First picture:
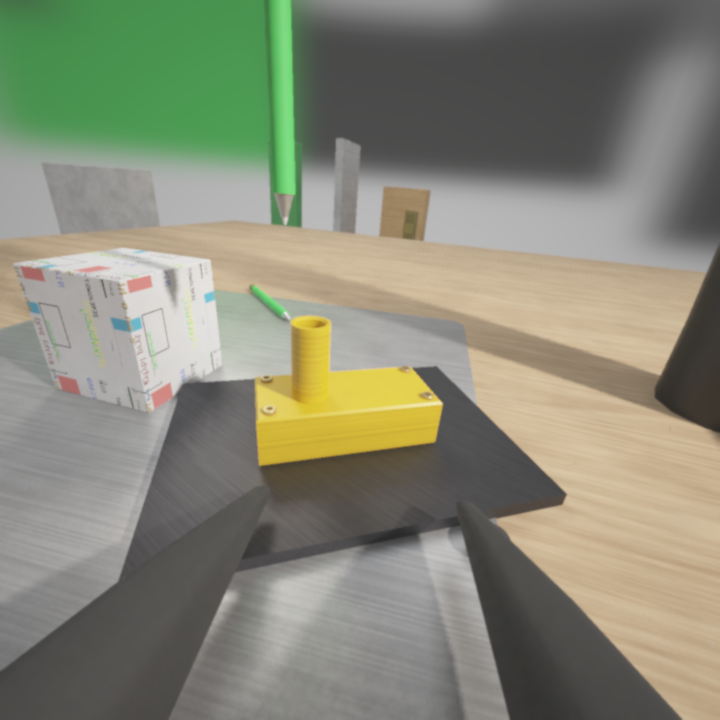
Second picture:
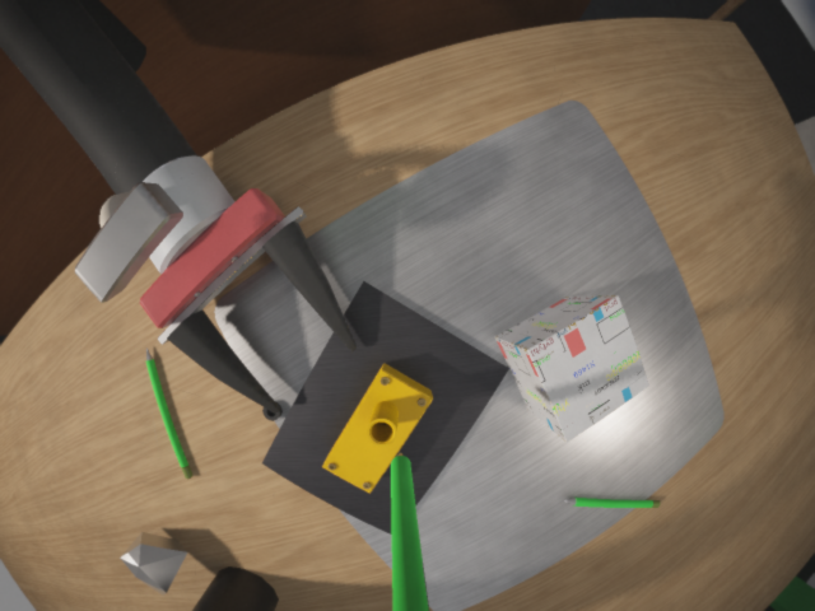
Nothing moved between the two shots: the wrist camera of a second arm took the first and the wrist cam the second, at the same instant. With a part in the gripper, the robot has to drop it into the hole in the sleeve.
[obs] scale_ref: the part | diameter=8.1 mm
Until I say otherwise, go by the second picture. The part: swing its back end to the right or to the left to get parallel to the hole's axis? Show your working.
Leading end at [400, 453]
50 mm back along its center line: [404, 517]
If it were straight, that would be at [398, 515]
The difference has a component of 6.4 px to the right
At about 3.16 px/mm, that's 6.4 / 3.16 = 2.0 mm
Its back end leans asin(2.0 / 50) = 2° that way, so its leading end points to the left
Answer: left

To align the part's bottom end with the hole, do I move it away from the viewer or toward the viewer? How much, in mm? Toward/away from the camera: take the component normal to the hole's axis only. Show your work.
The second picture: leading end at [400, 453], hole at [381, 432]
The first picture: leading end at [284, 225], hole at [310, 322]
Let g be the gap along the axis, d the offset away from the second picture's camera, and s the offset to the right in the second picture
s ≈ 10.0 mm
In the second picture it looks 7.9 mm out along the axis: 0.37 g + 0.93 d - 0.06 s = 7.9
In the first picture it looks 36.5 mm out along the axis: 0.94 g + 0.19 d + 0.28 s = 36.5
Solving: g = 37.0 mm, d = -5.6 mm
Answer: 5.6 mm away

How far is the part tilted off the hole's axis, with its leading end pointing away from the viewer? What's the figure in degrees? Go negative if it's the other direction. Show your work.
If it were straight, the part would be seen about 25° from end-on
It's seen about 25° from end-on
Its back end leans 25 - 25 = 0°
Answer: 0
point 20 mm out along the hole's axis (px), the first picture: [311, 274]
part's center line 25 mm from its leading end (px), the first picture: [282, 149]
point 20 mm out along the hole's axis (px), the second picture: [379, 447]
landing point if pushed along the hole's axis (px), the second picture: [401, 425]
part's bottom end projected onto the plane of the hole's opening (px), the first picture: [286, 317]
